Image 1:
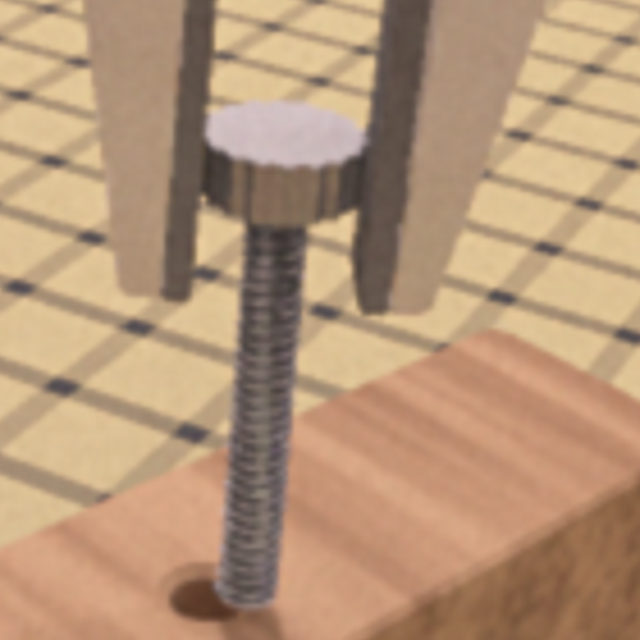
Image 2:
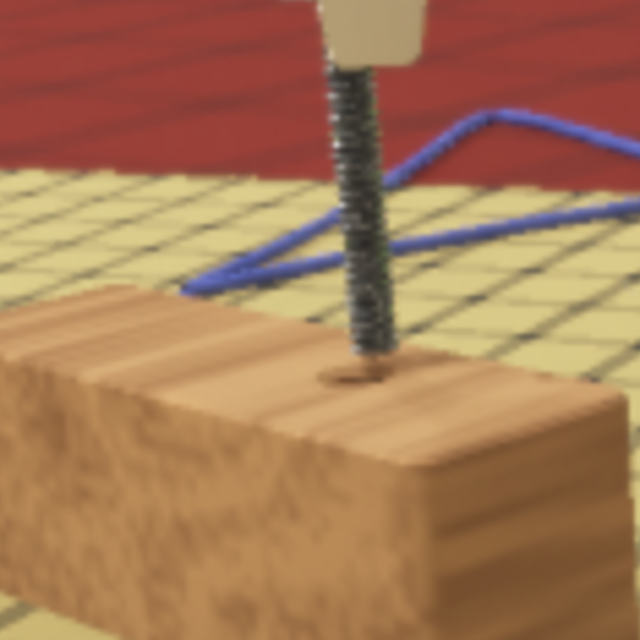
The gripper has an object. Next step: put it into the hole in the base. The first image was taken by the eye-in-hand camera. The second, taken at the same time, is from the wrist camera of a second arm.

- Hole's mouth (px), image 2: (355, 374)
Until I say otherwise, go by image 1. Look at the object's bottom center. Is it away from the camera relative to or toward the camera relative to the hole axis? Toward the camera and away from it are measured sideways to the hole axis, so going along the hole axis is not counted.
Toward
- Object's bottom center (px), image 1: (247, 593)
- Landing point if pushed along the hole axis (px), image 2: (376, 365)
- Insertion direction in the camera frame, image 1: [-0.08, 0.90, 0.44]
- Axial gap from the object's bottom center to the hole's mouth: 1 mm
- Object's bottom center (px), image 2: (375, 351)
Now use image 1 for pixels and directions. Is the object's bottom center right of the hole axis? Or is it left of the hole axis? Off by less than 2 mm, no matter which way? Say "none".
Right
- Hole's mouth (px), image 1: (206, 591)
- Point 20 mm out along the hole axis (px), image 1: (229, 321)
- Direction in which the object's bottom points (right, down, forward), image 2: [0.10, 0.96, 0.26]
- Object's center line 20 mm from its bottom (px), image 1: (269, 317)
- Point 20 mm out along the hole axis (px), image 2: (335, 118)
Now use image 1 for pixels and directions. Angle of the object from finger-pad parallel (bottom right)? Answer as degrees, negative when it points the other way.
1
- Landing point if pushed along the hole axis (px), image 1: (245, 608)
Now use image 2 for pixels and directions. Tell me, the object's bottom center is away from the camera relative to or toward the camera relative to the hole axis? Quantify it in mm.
Away, 2 mm
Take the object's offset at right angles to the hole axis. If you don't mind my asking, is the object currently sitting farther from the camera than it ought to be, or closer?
farther
